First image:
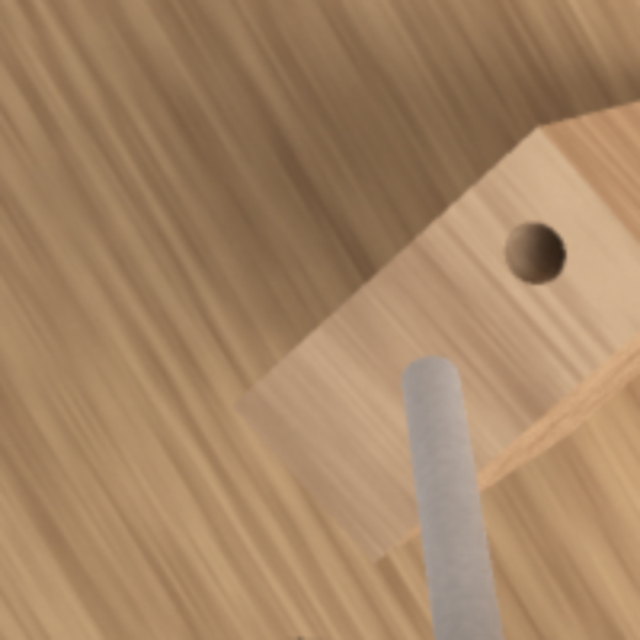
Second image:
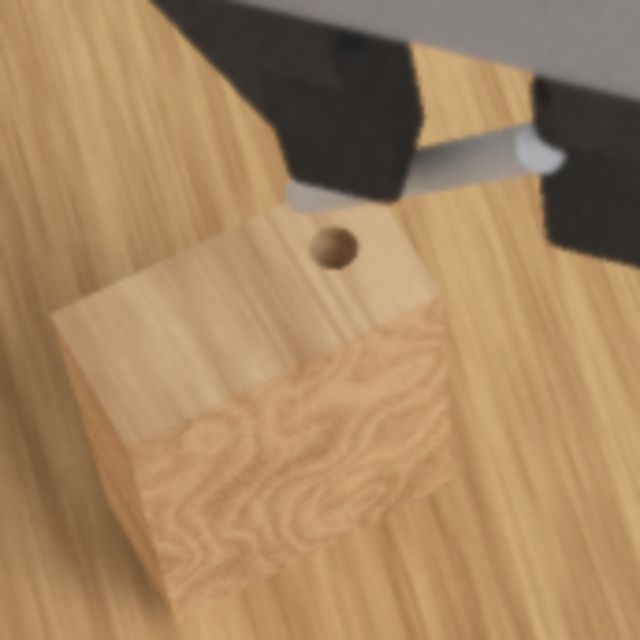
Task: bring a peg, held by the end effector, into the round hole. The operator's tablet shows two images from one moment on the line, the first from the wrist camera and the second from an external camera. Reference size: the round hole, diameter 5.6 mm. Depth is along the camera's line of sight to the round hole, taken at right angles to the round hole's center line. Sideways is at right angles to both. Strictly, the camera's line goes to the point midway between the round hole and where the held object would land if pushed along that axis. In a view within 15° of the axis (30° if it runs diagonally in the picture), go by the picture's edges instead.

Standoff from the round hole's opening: 0.021 m
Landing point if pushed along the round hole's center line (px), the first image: (535, 326)

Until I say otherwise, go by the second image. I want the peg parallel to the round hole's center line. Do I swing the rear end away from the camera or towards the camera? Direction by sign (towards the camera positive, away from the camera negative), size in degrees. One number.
-31

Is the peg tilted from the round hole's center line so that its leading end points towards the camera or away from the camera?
Away

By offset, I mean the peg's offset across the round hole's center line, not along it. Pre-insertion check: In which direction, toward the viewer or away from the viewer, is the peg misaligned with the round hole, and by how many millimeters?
Toward the viewer, 6 mm

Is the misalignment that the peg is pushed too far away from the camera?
No
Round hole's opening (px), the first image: (535, 253)
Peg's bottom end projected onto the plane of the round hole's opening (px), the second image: (318, 297)
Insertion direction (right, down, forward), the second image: [-0.03, 0.40, 0.92]
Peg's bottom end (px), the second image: (305, 194)
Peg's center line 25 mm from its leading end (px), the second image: (378, 179)
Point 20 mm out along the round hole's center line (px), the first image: (437, 293)

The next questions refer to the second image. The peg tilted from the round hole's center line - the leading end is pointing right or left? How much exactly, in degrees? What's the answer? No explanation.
17 deg left

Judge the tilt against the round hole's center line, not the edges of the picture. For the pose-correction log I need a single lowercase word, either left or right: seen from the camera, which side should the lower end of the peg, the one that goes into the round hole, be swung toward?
right
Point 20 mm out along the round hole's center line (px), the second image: (322, 150)
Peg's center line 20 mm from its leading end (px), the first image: (453, 534)
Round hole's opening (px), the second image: (334, 248)

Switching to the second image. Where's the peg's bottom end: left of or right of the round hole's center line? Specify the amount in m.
0.002 m left

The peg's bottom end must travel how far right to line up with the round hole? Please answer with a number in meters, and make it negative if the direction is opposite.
0.002
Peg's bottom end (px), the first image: (430, 378)

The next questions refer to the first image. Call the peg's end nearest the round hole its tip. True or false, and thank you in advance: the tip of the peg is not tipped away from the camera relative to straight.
False

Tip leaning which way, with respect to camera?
Away from the camera.
